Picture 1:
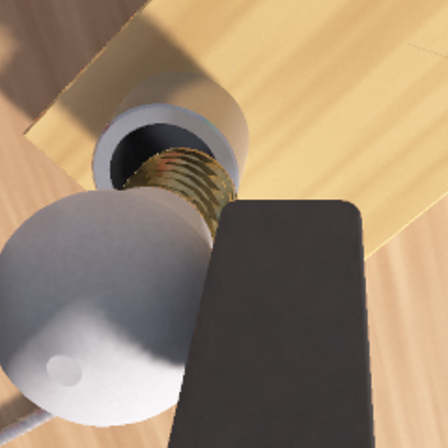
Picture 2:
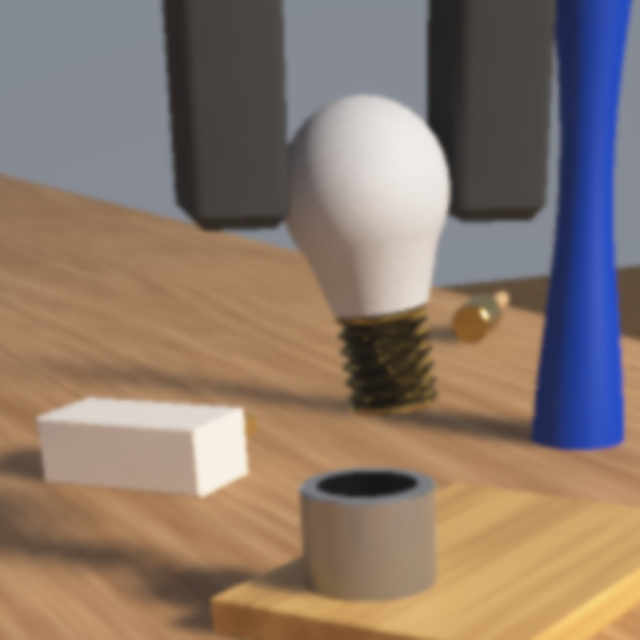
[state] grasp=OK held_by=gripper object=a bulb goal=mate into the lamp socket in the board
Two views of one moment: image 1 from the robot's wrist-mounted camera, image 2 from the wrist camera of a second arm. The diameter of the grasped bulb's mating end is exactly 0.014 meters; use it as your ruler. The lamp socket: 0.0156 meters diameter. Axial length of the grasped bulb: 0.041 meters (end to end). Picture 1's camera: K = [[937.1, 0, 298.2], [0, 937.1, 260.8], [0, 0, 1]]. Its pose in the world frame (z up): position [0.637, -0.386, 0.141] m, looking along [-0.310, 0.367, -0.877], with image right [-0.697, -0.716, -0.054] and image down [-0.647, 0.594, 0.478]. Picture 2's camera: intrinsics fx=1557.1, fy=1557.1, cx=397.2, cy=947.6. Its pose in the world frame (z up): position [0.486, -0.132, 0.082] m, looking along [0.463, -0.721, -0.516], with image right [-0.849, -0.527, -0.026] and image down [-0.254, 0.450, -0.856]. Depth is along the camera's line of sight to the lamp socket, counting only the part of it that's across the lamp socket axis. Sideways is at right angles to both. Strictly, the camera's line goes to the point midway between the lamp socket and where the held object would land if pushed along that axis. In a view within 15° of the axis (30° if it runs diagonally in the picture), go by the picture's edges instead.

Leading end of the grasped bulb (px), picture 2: (393, 405)
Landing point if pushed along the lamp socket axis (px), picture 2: (395, 478)
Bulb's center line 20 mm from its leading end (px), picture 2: (373, 262)
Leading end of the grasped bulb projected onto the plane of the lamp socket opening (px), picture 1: (199, 163)
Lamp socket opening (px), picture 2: (367, 483)
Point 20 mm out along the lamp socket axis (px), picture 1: (135, 241)
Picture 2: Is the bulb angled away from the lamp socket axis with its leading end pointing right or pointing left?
Right
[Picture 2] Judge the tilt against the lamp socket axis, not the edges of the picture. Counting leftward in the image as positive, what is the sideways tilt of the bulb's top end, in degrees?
7°
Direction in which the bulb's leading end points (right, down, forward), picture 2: [0.14, 0.85, 0.51]
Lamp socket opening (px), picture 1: (164, 176)
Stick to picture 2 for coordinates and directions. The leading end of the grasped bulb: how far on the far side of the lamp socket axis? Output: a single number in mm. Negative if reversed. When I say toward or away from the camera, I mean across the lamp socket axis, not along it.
3
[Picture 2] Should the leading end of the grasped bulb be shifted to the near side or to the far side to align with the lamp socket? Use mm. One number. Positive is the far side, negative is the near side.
-3
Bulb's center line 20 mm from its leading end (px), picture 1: (137, 266)
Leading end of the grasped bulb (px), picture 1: (186, 196)
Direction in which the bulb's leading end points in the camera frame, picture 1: [0.17, -0.45, 0.88]
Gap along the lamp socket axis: 11 mm
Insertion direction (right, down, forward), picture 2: [0.03, 0.86, 0.52]
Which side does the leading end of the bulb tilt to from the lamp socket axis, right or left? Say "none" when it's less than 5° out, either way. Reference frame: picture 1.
Right
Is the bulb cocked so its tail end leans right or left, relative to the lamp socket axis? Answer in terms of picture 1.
Left
